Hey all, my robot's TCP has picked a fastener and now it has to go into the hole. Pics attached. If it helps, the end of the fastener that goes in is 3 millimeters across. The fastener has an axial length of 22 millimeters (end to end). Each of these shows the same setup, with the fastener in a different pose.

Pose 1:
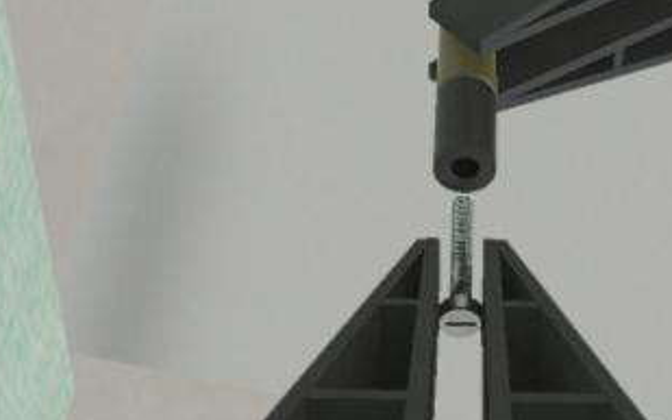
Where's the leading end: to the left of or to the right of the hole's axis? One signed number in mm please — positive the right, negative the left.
-0.2
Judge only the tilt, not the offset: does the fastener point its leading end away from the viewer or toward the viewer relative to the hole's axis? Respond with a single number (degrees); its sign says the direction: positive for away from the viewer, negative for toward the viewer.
0.0
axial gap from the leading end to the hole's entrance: 1.3 mm

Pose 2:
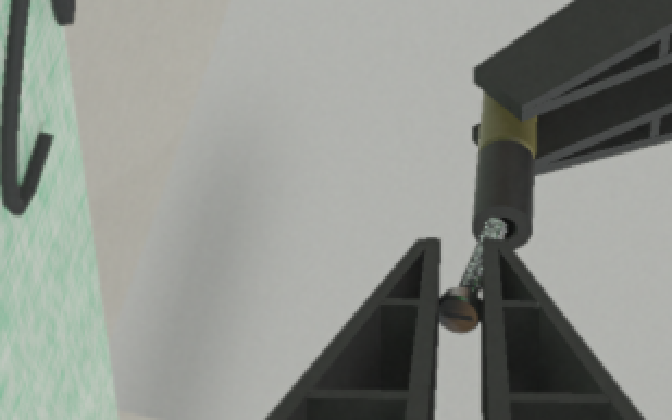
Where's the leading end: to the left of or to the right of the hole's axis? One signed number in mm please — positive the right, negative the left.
-0.9
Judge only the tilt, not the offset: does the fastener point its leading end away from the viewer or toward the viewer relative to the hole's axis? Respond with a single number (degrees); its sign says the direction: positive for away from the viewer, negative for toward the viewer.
10.1
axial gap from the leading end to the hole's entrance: 4.4 mm

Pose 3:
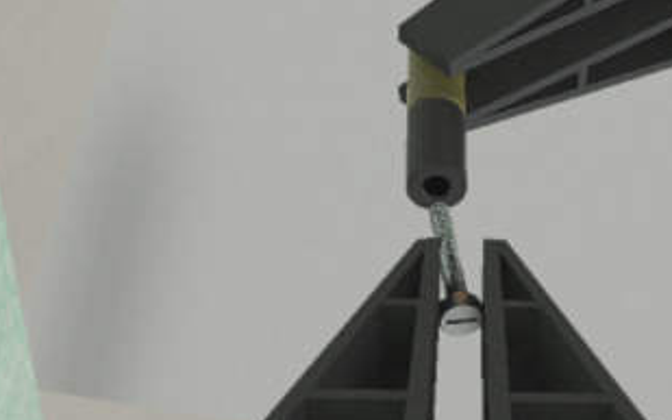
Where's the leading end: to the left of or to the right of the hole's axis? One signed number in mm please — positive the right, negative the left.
0.4
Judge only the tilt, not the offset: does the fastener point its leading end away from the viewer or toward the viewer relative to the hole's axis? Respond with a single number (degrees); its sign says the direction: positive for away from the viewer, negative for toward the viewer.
3.9
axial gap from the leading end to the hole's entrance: 4.9 mm

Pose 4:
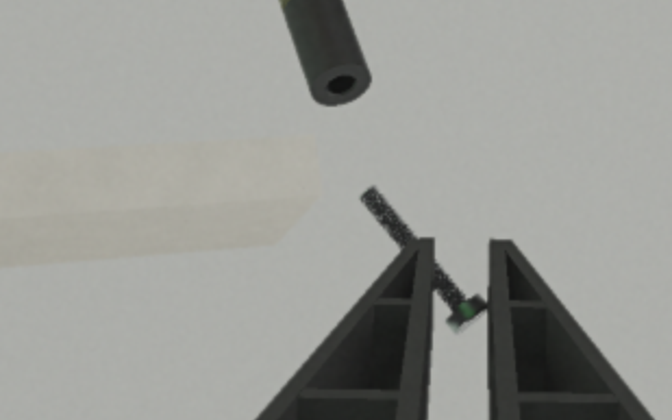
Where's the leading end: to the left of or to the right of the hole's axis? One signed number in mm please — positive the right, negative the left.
-1.6
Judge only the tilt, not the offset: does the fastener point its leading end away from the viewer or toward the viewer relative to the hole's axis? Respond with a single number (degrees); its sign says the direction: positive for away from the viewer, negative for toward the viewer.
-19.5
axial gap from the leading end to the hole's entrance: 16.4 mm

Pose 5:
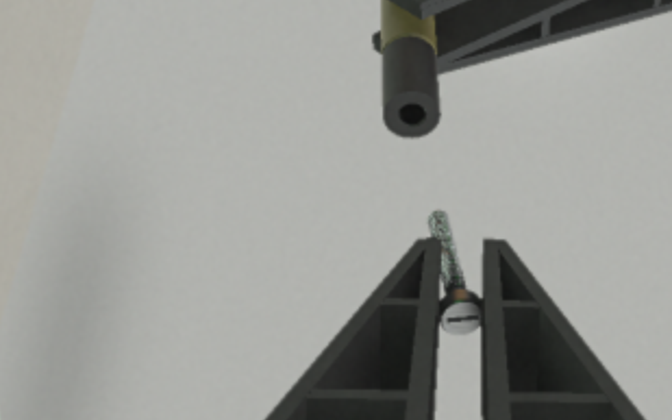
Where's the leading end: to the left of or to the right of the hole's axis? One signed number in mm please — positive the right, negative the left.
2.9
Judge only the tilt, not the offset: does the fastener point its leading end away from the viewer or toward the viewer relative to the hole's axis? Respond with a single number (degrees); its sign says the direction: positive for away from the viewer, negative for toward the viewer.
5.2
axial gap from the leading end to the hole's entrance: 21.3 mm

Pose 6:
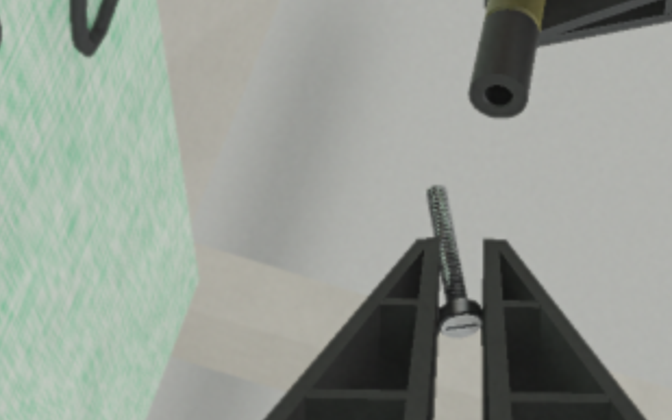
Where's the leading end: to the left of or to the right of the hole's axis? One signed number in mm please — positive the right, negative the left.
-5.7
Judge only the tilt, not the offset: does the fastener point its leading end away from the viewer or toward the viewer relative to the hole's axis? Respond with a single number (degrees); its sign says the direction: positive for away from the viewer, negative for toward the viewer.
-3.3
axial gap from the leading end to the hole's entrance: 17.8 mm

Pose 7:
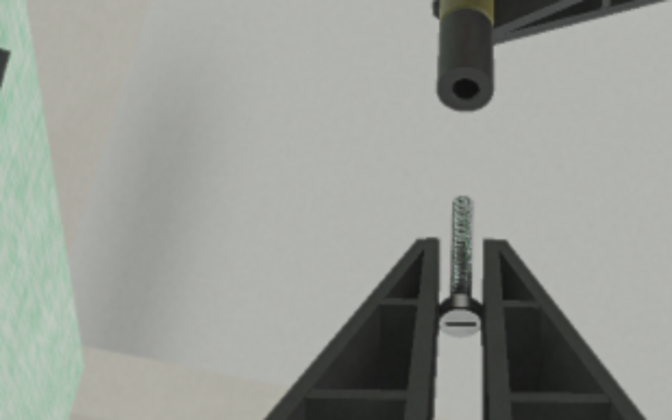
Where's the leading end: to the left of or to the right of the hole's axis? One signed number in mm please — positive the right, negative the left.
0.0
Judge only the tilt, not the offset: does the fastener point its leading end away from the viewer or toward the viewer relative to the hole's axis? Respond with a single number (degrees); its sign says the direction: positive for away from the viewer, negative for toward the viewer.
0.0
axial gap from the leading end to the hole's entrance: 24.1 mm

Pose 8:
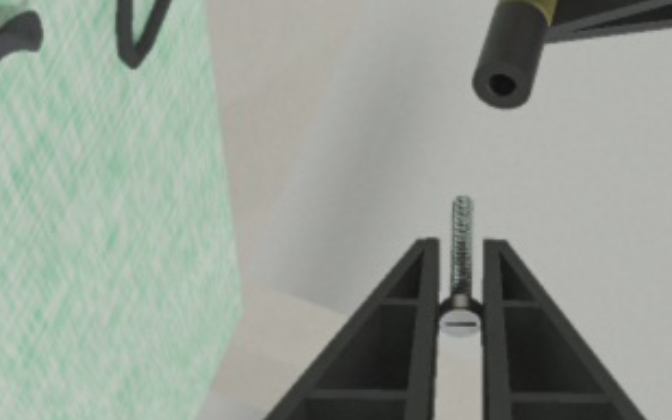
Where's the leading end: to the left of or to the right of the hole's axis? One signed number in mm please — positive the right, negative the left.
-0.5
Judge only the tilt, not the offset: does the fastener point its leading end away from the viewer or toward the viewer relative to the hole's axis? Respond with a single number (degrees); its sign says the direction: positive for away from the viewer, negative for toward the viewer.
2.9
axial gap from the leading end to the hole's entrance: 16.4 mm
